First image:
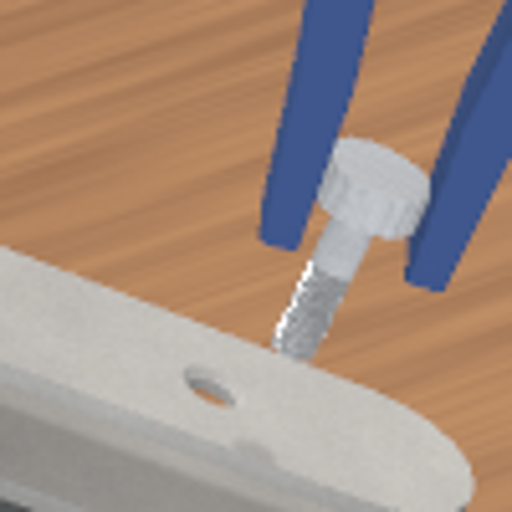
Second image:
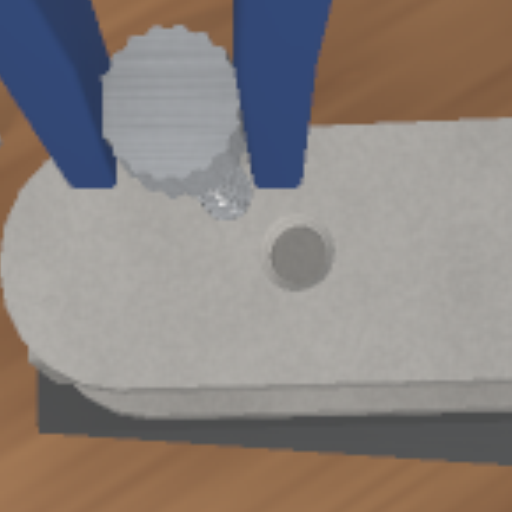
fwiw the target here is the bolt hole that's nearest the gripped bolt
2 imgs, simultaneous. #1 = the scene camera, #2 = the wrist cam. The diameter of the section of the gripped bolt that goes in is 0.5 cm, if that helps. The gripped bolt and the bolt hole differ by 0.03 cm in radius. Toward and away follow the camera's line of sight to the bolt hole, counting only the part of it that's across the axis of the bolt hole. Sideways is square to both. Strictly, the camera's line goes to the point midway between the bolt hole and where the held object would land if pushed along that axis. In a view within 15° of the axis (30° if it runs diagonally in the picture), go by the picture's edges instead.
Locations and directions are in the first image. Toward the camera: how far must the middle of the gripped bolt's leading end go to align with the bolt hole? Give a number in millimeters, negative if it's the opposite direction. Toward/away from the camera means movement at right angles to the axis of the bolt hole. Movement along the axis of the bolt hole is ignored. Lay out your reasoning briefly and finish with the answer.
The first image: tip at (291, 349), bolt hole at (214, 386)
The second image: tip at (227, 194), bolt hole at (296, 251)
Let g be the gap along the axis, d the offset away from the first image's camera, and s the offset to the right in the first image
s ≈ 5.6 mm
In the first image it looks 7.1 mm out along the axis: 0.89 g + 0.45 d = 7.1
In the second image it looks 7.4 mm out along the axis: 0.32 g - 0.73 d + 0.6 s = 7.4
Solving: g = 8.8 mm, d = -1.7 mm
Answer: -1.7
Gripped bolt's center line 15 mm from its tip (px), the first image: (349, 232)
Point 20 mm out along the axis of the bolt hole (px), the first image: (289, 233)
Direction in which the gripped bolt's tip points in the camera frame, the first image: [-0.43, 0.80, 0.41]
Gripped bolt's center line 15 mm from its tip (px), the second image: (191, 138)
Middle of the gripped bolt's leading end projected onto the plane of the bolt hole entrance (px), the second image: (245, 225)
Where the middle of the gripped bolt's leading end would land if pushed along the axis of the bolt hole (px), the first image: (258, 416)
